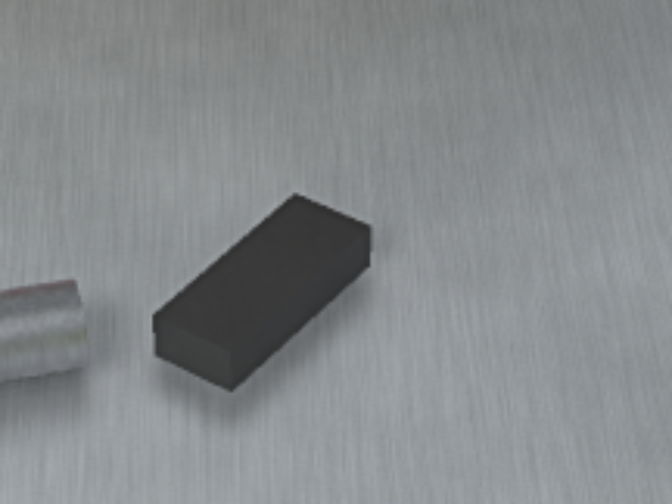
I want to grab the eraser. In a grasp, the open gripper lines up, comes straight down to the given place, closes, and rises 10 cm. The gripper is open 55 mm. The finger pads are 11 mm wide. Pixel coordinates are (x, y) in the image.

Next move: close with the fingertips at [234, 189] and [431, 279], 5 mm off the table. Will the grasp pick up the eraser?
Yes
